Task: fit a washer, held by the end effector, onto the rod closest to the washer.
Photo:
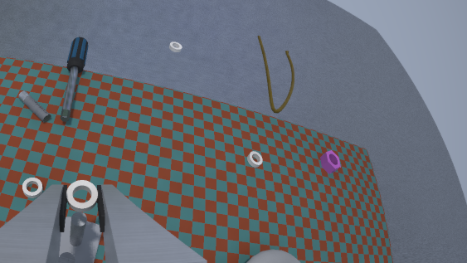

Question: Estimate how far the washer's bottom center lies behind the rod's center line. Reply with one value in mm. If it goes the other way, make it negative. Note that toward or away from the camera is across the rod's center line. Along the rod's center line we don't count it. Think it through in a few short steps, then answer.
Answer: Bottom at (82,198), rod at (79,218)
Gap along the axis ≈ 27.1 mm
Pushed straight on, it lands at (79,214)
Its miss has a component of 4.3 px away from the viewer
Scale that way ≈ 1.41 px/mm
Offset = 4.3 / 1.41 = 3.0 mm
So: +3.0
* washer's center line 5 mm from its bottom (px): (82,194)
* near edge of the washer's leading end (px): (79,212)
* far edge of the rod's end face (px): (80,211)
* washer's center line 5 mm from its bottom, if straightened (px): (82,194)
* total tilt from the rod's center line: 4°
